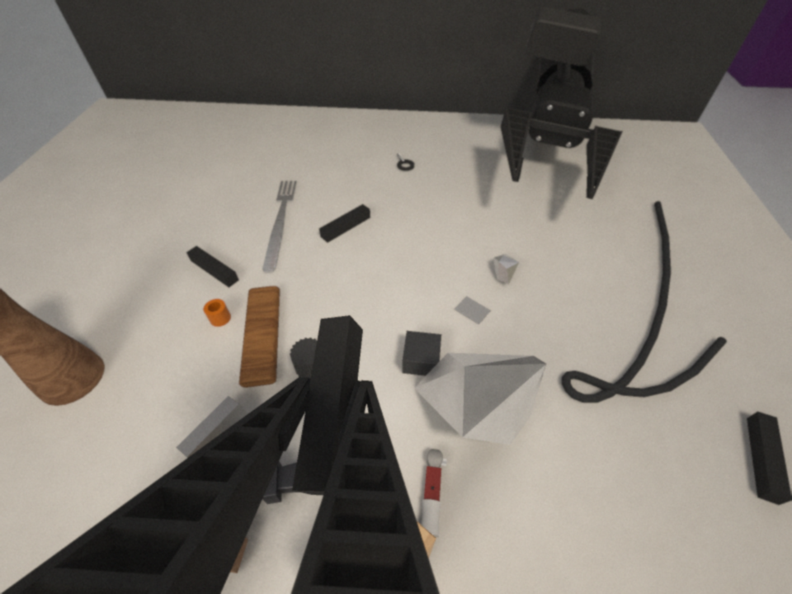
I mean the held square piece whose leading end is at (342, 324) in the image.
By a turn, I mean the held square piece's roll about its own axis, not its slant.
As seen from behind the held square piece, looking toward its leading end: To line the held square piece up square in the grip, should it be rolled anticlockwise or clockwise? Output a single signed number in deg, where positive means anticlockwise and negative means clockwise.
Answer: -19
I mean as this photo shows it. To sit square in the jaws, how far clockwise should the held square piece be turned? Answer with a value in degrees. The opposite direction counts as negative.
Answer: 19
